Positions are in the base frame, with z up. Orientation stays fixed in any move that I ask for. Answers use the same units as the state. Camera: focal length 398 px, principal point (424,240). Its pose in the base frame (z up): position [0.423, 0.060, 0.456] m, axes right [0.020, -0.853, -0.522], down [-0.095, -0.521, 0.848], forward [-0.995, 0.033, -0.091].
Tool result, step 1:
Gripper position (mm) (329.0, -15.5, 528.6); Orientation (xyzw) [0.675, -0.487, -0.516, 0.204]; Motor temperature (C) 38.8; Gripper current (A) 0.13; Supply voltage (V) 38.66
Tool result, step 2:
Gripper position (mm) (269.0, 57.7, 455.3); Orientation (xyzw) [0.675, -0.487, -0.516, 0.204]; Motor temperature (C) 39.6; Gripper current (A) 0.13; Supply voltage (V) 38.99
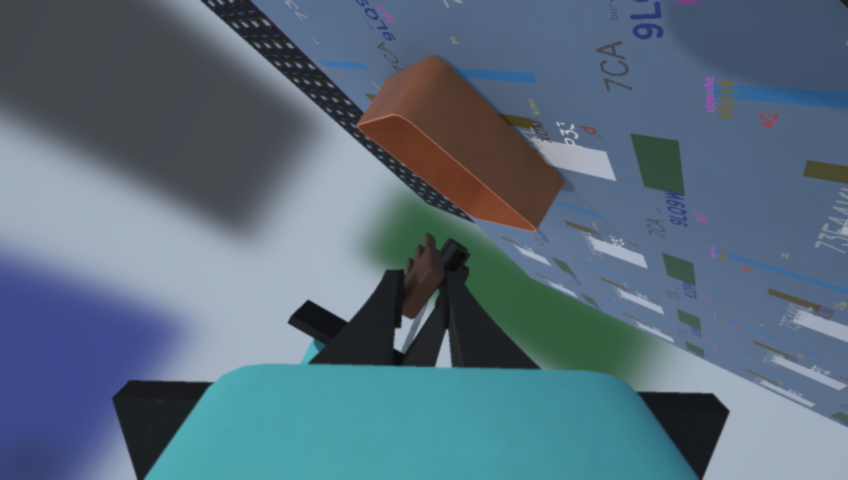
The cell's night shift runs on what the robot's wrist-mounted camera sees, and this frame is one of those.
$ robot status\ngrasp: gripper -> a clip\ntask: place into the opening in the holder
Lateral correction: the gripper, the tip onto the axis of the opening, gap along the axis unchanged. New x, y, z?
(267.7, 40.4, 456.4)

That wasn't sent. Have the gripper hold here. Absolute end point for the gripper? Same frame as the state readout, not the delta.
(269.0, 57.7, 455.3)
